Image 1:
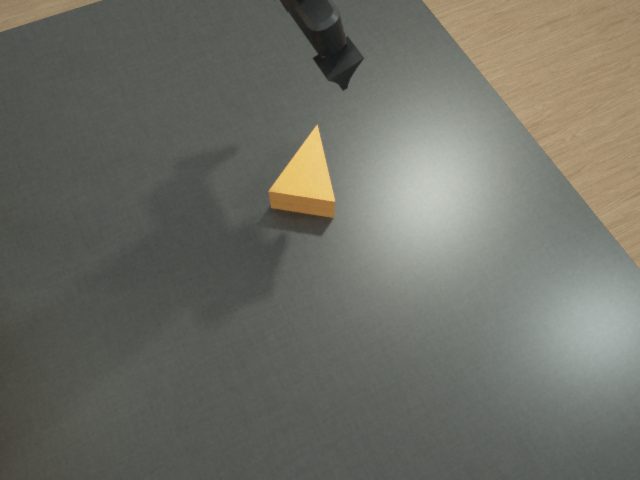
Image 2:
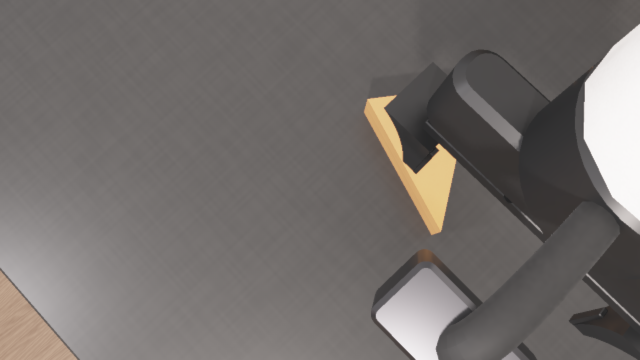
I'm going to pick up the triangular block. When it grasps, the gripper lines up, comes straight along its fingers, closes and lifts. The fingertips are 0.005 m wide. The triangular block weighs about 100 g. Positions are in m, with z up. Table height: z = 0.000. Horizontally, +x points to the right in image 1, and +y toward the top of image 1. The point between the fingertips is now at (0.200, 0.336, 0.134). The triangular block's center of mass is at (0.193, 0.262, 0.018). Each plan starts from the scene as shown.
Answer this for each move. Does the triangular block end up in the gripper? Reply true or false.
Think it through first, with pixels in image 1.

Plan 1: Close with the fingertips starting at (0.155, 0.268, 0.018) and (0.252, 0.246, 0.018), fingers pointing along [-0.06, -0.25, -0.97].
Open fingertips: (272, 175) and (363, 193)
Their height above the table: 0.018 m
Way in: clear.
The fingers overlap it by 0.019 m from their tips.
Width at the pads: 0.049 m
Once gripped, the pads press on it about 20° from head-on.
Weight: about 100 g
Center of mass: (307, 180)
The pads can hold that.
Answer: true

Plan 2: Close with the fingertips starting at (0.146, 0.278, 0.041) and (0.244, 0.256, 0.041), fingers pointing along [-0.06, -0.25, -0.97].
Open fingertips: (262, 155) and (356, 173)
Their height above the table: 0.041 m
Way in: clear.
Between the pads: nothing. They close 0.005 m short of it.
Answer: false

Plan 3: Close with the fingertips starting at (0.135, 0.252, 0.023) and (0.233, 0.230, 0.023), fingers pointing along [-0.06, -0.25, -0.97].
Open fingertips: (252, 185) and (345, 204)
Their height above the table: 0.023 m
Way in: clear.
The fingers overlap it by 0.013 m from their tips.
Width at the pads: 0.064 m
Once gripped, the pads press on it about 20° from head-on.
Weight: about 100 g
Center of mass: (307, 180)
The pads can hold that.
Answer: true

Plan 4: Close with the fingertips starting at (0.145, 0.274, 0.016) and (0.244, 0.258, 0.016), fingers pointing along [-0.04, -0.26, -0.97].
Open fingertips: (263, 171) and (354, 185)
Their height above the table: 0.016 m
Way in: clear.
The fingers overlap it by 0.021 m from their tips.
Width at the pads: 0.044 m
Once gripped, the pads press on it about 20° from head-on.
Weight: about 100 g
Center of mass: (307, 180)
The pads can hold that.
Answer: true

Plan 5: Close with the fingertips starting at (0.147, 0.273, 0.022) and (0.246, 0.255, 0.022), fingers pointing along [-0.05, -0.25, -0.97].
Open fingertips: (265, 169) and (357, 184)
Their height above the table: 0.022 m
Way in: clear.
The fingers overlap it by 0.015 m from their tips.
Width at the pads: 0.044 m
Once gripped, the pads press on it about 20° from head-on.
Weight: about 100 g
Center of mass: (307, 180)
The pads can hold that.
Answer: true

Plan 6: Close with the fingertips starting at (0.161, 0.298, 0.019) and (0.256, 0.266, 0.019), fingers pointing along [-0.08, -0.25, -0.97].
Open fingertips: (278, 151) and (365, 177)
Their height above the table: 0.019 m
Way in: clear.
The fingers overlap it by 0.018 m from their tips.
Width at the pads: 0.028 m
Once gripped, the pads press on it about 20° from head-on.
Weight: about 100 g
Center of mass: (307, 180)
The pads can hold that.
Answer: true
